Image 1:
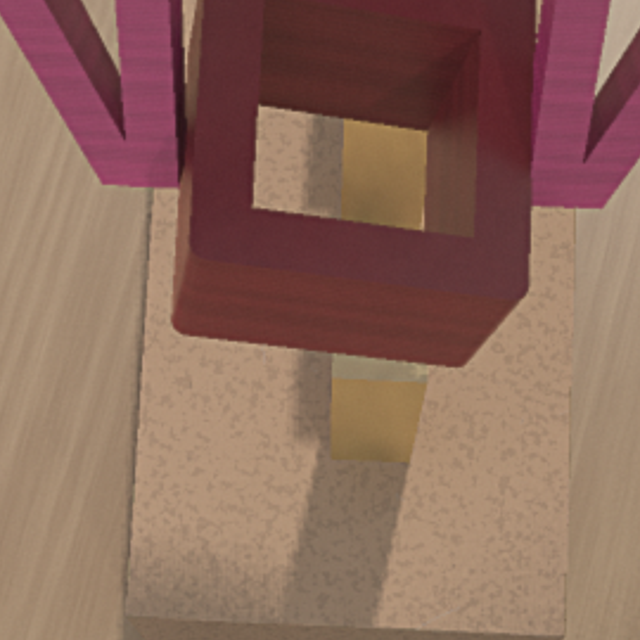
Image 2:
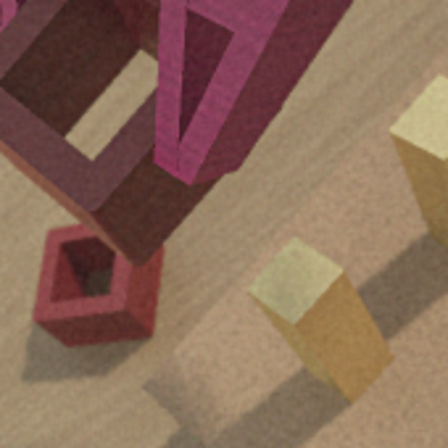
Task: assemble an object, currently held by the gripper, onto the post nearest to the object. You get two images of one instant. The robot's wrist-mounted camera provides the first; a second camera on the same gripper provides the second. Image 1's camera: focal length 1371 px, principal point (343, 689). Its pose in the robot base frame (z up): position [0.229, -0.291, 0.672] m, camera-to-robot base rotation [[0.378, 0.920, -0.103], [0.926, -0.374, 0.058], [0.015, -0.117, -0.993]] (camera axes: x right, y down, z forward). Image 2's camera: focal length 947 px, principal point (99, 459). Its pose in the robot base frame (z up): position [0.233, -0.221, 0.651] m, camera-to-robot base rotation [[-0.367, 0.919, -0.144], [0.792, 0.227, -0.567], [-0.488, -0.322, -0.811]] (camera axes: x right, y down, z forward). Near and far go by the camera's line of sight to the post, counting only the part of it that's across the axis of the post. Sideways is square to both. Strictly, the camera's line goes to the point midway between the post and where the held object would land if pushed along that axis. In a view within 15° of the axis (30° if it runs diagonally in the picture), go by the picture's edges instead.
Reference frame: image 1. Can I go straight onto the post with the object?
Not yet. Tilt the object's back end 11 degrees left, pivoting on its leading end. Shift the object 4 mm right and 3 mm away from the camera. Then slide it straight on.
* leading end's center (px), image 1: (329, 209)
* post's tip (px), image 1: (381, 334)
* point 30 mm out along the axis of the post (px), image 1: (401, 160)
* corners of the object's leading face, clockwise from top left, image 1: (187, 44), (477, 91), (468, 371), (169, 335)
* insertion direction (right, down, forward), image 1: [-0.01, 0.12, 0.99]
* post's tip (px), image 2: (293, 279)
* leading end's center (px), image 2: (140, 134)
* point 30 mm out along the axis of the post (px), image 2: (186, 121)
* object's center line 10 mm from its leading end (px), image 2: (101, 73)
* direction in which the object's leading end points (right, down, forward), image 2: [0.37, 0.21, 0.91]
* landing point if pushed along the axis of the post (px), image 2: (250, 280)
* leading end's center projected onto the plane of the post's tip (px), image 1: (327, 364)
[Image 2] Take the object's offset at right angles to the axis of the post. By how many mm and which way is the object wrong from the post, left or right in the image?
4 mm left
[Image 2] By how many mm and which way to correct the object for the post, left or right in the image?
4 mm right
